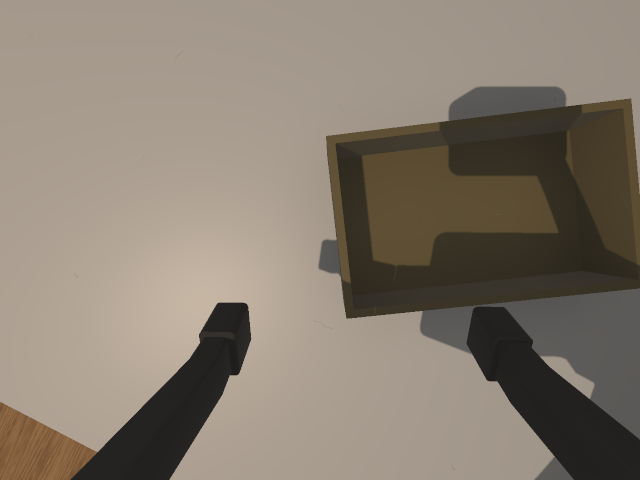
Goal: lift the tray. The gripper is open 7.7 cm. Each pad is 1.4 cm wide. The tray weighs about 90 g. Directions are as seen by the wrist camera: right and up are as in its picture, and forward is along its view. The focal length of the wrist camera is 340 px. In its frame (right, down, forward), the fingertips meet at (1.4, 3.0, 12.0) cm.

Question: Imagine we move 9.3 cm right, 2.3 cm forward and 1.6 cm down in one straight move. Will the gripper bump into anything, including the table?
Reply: No.
